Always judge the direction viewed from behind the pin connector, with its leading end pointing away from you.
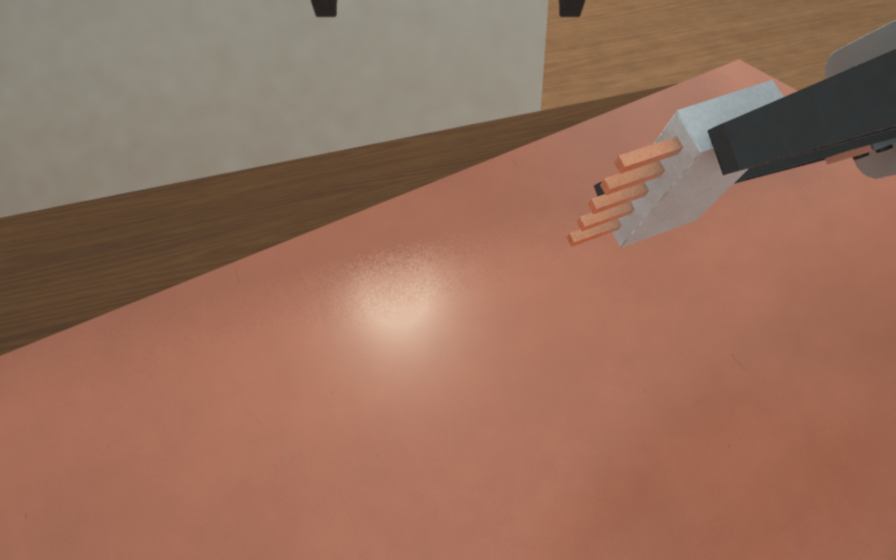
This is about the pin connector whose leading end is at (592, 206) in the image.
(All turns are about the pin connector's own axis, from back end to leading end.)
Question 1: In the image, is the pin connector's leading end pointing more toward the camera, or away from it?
Toward
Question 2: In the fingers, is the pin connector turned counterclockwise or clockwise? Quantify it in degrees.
Clockwise, 18°
